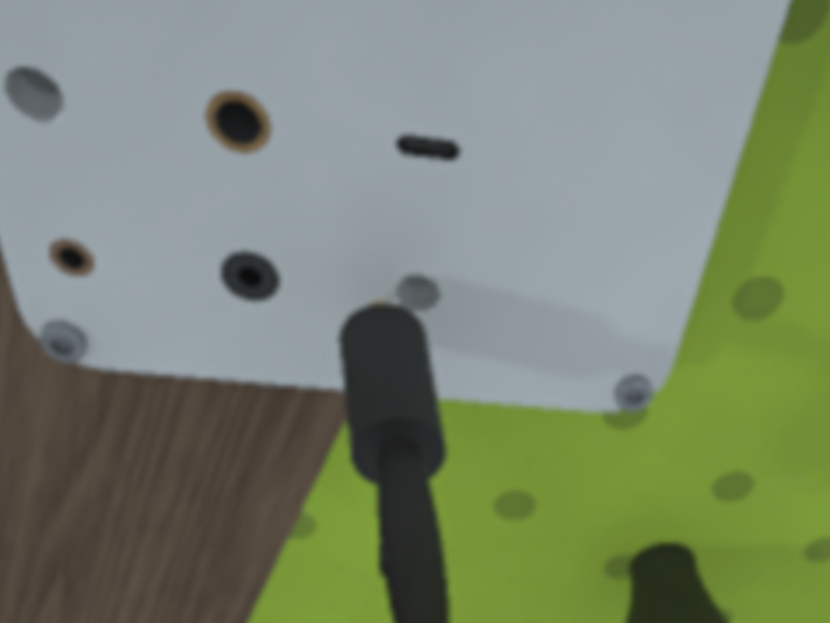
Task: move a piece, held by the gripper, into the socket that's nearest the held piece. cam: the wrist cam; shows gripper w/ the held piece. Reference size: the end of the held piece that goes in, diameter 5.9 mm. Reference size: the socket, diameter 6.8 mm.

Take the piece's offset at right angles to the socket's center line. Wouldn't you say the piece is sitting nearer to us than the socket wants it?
No
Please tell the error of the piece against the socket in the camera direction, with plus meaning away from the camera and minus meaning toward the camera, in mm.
+1 mm
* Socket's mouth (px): (417, 294)
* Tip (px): (379, 310)
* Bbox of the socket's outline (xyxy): [395, 275, 439, 313]
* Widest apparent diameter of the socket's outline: 44 px
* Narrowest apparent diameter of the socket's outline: 37 px
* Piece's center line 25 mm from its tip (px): (394, 421)
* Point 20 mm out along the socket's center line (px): (418, 380)
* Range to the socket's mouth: 17.5 cm
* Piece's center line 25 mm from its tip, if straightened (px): (376, 423)
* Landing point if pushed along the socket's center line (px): (379, 298)
